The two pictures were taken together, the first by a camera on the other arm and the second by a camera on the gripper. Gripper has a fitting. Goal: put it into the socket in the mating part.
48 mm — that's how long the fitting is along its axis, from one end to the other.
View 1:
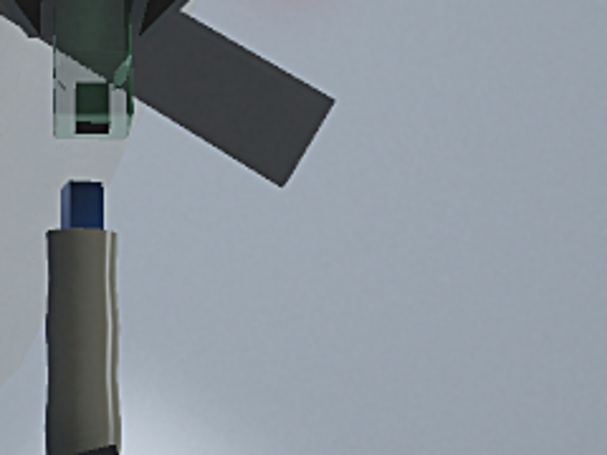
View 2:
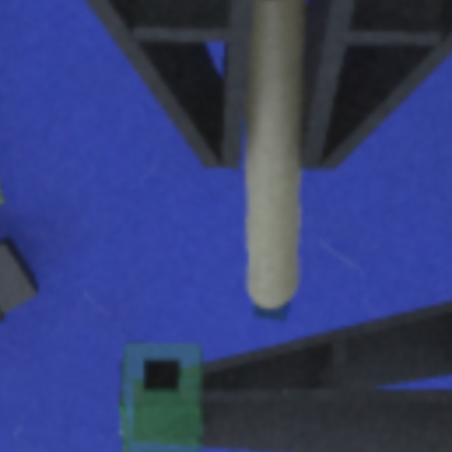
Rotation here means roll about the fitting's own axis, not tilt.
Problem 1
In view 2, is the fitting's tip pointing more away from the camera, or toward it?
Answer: away
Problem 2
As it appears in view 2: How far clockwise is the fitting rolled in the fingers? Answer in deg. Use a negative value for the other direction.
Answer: 13
